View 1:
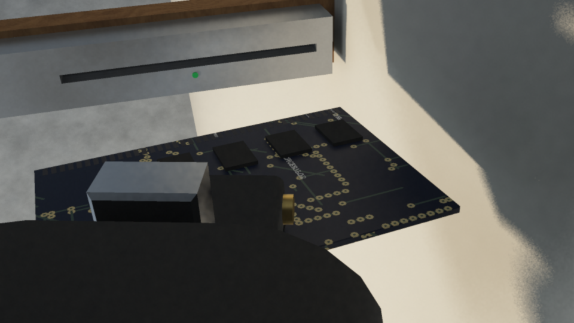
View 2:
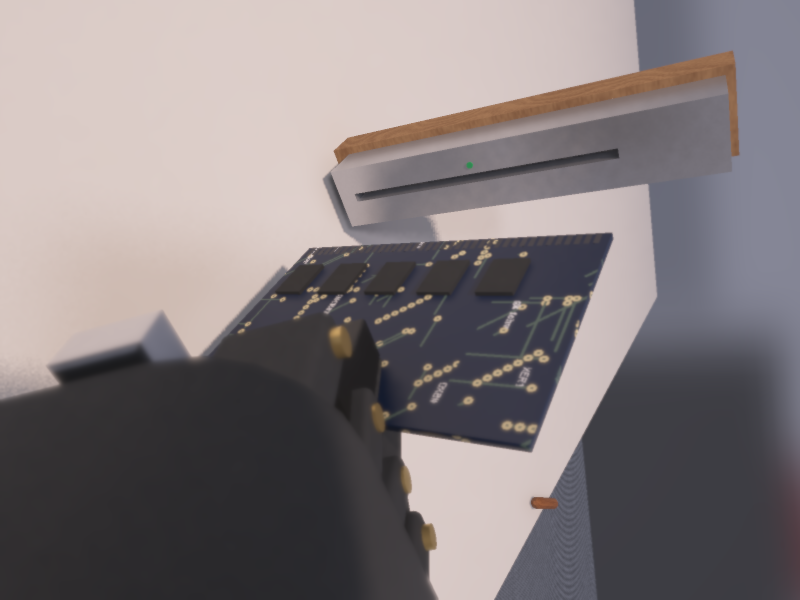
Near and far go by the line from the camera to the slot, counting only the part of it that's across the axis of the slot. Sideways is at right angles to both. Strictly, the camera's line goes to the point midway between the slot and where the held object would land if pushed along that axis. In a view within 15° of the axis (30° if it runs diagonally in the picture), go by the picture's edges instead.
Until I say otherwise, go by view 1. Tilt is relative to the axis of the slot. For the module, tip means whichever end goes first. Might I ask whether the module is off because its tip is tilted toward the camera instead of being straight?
No

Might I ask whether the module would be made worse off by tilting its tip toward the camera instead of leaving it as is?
No

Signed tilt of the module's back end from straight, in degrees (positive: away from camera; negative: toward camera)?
-2°

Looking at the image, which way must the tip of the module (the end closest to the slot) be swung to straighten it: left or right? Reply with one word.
right

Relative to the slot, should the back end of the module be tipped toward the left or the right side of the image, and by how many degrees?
Toward the left side, 8 degrees

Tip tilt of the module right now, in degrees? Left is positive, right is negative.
+8°

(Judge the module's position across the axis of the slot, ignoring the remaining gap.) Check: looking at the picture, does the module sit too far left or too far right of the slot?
Too far left

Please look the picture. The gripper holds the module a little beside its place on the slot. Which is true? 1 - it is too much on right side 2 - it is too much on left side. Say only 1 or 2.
2

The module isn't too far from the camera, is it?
Yes, it is.

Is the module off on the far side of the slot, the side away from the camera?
Yes

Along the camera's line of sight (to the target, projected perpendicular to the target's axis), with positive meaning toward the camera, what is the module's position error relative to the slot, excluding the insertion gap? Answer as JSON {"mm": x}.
{"mm": -2}
